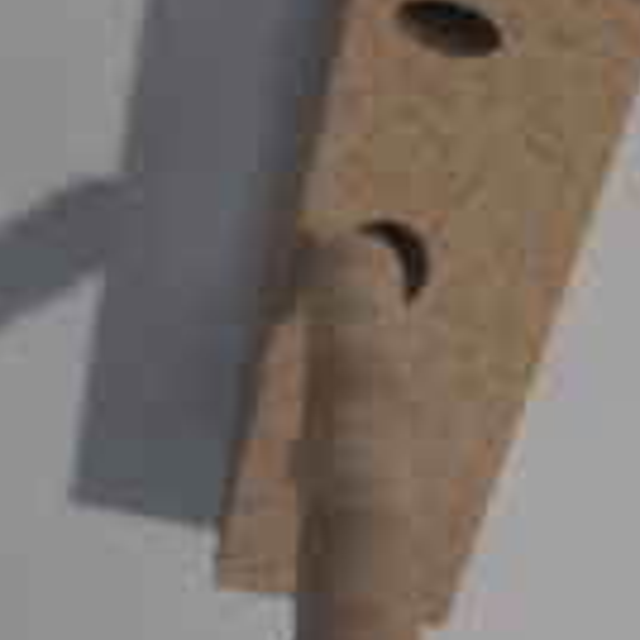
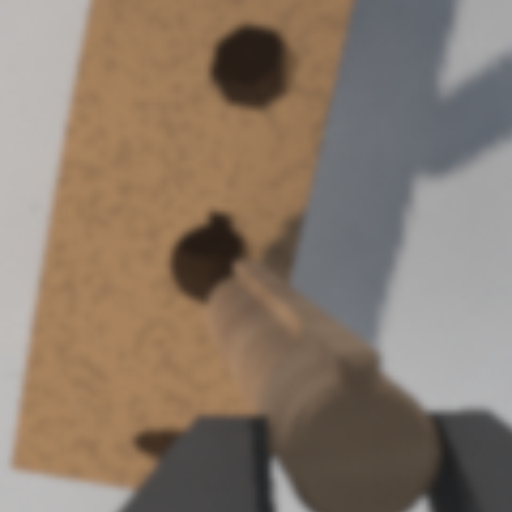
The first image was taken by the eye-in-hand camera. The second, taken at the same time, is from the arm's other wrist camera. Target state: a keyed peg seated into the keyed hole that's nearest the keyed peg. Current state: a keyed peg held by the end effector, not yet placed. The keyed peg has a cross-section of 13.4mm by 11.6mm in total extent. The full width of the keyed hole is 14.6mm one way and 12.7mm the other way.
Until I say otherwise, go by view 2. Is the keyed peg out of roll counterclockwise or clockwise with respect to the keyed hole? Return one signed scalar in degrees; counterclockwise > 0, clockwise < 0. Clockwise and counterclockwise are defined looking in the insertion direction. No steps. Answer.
12
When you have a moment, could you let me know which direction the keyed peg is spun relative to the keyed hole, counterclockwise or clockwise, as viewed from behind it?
Counterclockwise
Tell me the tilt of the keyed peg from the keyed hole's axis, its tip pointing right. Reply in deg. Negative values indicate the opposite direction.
-4
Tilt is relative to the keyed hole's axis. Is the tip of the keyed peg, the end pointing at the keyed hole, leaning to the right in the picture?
No
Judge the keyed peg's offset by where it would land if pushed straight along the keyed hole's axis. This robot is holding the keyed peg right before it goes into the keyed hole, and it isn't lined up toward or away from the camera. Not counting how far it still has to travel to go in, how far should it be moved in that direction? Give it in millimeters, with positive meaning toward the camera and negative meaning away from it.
+4 mm
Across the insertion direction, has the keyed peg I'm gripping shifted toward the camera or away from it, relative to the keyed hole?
It has shifted away from the camera.
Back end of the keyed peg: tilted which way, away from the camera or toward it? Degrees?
Toward the camera, 11°
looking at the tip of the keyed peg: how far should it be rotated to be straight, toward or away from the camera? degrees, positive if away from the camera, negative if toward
-11°
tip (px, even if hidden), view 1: x=355, y=273
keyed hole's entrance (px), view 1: x=382, y=267
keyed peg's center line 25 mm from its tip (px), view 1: x=355, y=396
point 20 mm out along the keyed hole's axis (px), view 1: x=393, y=326
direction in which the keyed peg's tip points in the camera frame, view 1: [-0.01, -0.72, 0.69]
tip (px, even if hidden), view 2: x=247, y=314
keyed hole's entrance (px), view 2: x=211, y=264
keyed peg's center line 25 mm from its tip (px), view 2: x=266, y=338
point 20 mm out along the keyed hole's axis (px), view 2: x=216, y=303
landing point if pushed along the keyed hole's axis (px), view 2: x=241, y=288
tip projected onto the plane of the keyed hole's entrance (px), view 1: x=350, y=237
